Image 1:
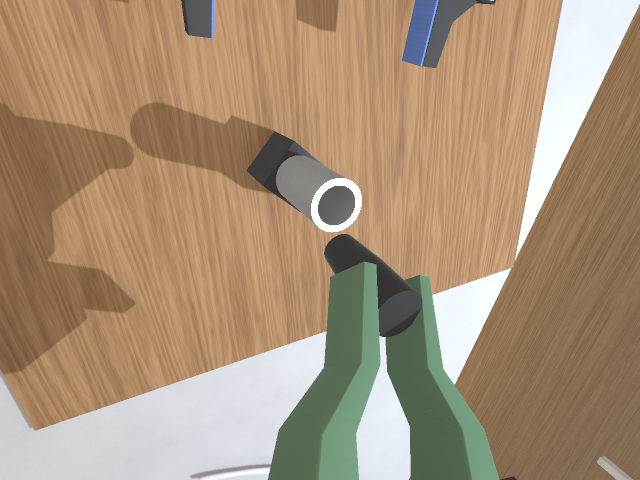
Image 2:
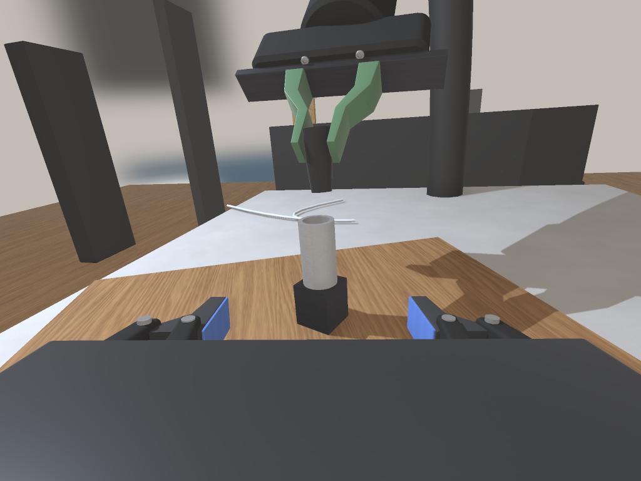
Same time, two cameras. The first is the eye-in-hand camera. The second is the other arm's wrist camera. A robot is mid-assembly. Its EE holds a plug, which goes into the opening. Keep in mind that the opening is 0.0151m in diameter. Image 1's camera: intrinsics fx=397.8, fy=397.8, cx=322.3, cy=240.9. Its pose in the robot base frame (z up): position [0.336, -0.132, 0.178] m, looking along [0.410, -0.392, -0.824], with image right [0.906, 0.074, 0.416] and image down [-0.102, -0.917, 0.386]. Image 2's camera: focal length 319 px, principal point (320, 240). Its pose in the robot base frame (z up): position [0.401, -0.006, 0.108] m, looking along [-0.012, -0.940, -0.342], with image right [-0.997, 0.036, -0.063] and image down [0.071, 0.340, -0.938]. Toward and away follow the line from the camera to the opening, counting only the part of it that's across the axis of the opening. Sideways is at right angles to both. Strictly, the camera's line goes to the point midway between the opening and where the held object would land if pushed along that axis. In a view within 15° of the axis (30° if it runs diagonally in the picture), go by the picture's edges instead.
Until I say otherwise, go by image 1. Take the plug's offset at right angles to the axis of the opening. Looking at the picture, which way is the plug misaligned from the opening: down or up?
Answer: Down

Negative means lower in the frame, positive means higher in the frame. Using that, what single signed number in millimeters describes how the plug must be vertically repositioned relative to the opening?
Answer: +11 mm

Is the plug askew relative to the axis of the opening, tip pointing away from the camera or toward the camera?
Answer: Toward

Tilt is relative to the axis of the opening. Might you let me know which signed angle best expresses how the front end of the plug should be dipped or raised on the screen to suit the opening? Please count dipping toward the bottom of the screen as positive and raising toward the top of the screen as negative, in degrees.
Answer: +5°

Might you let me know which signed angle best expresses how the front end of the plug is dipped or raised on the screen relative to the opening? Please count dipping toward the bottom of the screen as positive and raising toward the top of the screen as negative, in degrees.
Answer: -5°
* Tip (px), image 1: (340, 249)
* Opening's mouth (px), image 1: (337, 205)
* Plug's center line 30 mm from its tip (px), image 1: (389, 304)
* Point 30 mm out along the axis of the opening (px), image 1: (382, 237)
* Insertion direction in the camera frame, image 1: [-0.42, -0.39, 0.82]
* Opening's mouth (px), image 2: (316, 219)
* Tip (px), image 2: (321, 191)
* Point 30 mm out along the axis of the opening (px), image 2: (312, 164)
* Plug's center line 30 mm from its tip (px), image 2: (317, 136)
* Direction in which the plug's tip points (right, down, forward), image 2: [0.09, 0.97, 0.22]
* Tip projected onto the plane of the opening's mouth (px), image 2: (323, 214)
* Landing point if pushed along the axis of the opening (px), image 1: (323, 234)
